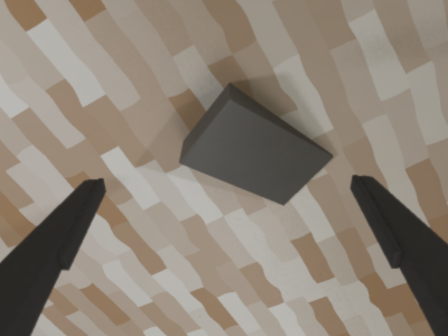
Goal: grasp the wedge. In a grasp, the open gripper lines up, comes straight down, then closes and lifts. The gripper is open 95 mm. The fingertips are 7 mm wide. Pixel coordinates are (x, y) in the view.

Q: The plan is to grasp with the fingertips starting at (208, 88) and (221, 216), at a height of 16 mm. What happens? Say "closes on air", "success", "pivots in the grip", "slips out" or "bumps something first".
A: slips out
